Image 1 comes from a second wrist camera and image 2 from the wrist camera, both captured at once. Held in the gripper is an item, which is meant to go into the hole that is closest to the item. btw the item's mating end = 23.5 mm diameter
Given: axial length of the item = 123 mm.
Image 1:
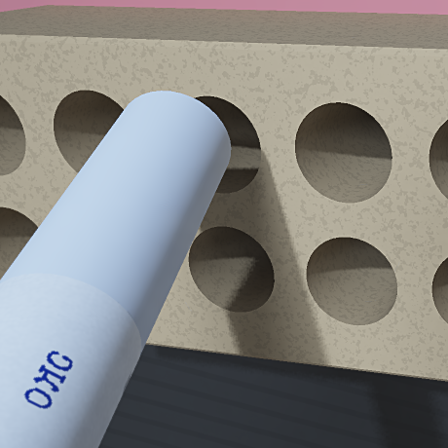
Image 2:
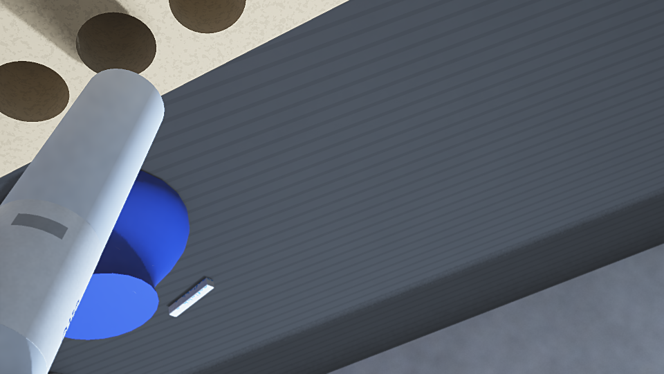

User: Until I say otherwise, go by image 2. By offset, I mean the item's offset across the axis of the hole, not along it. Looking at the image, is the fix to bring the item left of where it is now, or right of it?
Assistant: The fix is to bring it left.
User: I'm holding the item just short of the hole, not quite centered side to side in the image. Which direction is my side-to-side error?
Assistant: Rightward.
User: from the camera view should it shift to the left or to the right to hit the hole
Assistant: to the left
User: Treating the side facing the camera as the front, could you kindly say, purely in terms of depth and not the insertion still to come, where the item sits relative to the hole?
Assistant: Behind it
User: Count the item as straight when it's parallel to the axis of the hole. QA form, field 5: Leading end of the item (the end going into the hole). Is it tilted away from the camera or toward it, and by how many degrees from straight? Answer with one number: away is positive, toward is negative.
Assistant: 6.5°
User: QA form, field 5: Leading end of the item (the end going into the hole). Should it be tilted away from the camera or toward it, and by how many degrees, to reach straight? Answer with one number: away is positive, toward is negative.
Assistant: -6.5°
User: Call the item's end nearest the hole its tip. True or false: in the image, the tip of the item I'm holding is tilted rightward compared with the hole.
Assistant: True
